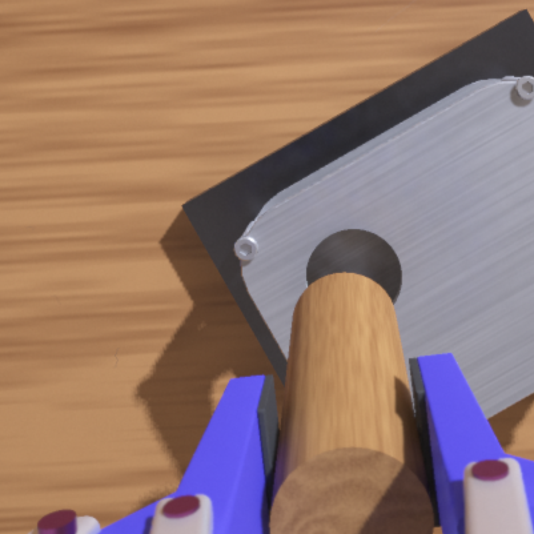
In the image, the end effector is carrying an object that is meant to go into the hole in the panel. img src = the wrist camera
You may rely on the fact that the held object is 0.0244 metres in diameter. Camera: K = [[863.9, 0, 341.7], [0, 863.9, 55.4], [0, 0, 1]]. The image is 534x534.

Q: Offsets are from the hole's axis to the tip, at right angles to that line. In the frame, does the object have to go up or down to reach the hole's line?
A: It has to go up in the frame.
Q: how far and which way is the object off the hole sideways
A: 2 mm left
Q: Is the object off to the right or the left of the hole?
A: It's off to the left.
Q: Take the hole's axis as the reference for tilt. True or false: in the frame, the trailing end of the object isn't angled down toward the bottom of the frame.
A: False
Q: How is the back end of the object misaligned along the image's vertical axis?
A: Tilted down
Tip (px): (344, 323)
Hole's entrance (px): (353, 277)
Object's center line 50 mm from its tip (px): (348, 439)
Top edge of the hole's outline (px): (353, 228)
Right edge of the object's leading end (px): (396, 322)
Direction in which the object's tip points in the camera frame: [-0.01, -0.10, 0.99]
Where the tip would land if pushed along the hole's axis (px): (344, 299)
